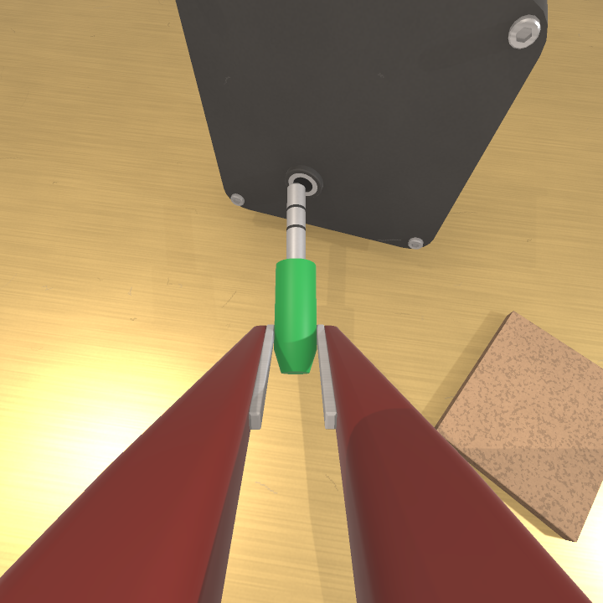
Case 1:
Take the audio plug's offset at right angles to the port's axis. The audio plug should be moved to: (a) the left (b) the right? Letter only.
b

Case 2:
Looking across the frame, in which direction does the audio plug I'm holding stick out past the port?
To the left.

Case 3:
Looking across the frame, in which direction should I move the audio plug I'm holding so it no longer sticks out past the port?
To the right.

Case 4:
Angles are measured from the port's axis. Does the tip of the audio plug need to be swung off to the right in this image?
Yes.

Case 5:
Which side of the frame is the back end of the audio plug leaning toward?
Right

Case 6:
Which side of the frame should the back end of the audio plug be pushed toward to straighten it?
Left

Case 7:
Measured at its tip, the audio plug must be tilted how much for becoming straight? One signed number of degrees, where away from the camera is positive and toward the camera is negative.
+4°
